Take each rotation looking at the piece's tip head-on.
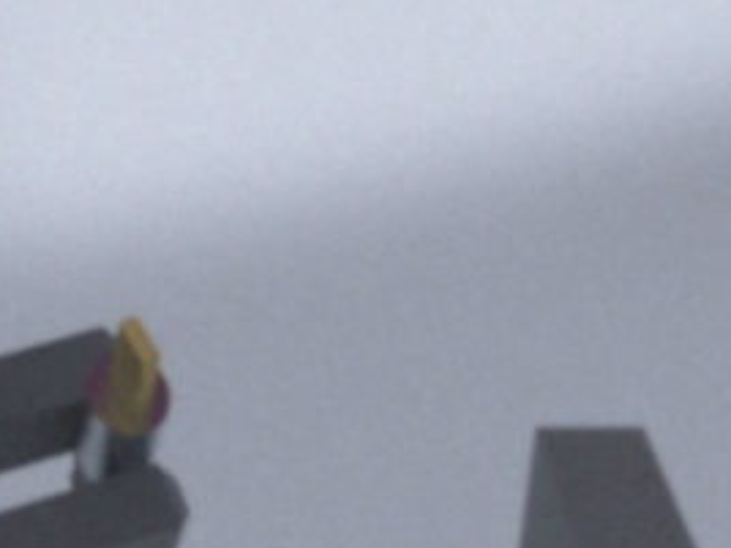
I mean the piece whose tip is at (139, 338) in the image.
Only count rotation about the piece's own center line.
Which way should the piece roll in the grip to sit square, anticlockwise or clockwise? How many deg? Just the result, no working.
Clockwise, 9 degrees
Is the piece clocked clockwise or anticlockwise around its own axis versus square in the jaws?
Anticlockwise
